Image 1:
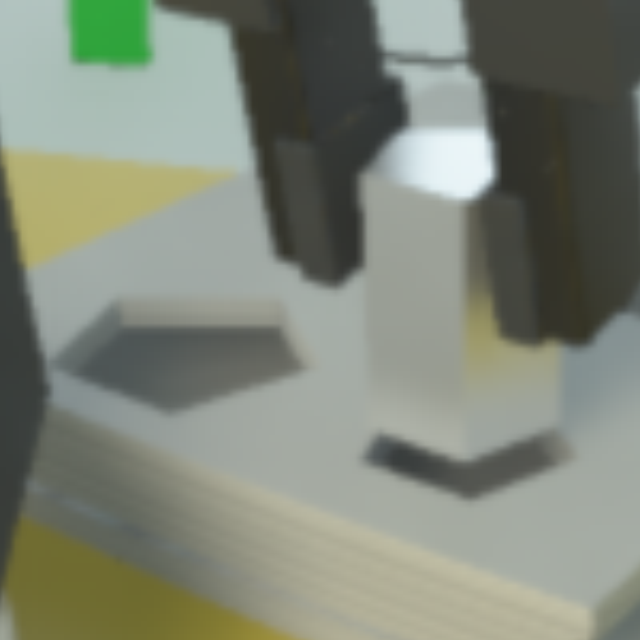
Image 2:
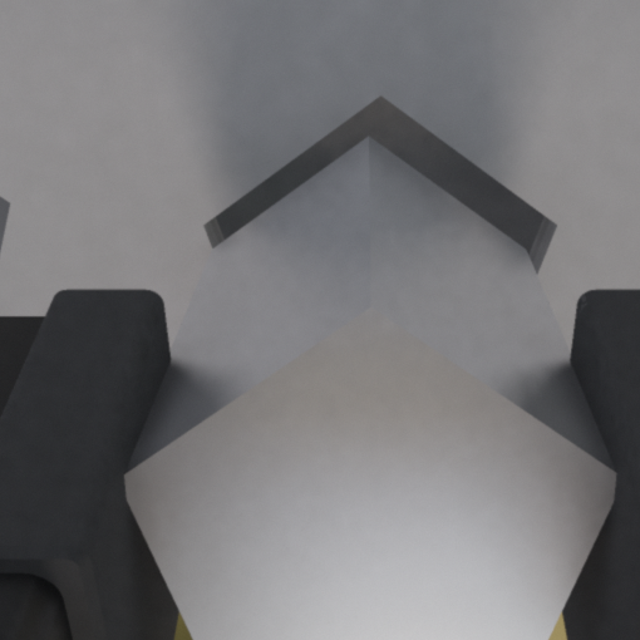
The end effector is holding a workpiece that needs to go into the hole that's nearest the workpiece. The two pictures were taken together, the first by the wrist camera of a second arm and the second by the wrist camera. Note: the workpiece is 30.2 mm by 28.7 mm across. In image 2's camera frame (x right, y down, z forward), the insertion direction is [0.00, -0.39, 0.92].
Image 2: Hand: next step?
It's lined up and straight, so guide it straight in.
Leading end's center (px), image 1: (462, 412)
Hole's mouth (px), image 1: (468, 442)
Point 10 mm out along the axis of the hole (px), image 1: (468, 388)
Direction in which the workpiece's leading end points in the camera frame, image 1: [-0.01, 0.95, 0.31]
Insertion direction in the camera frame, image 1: [-0.01, 0.95, 0.31]
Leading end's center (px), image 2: (368, 297)
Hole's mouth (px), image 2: (380, 279)
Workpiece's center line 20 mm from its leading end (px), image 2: (369, 384)
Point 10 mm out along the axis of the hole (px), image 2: (381, 315)
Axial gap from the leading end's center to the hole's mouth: 5 mm
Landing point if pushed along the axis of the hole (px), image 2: (368, 279)
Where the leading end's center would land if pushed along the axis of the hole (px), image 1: (462, 440)
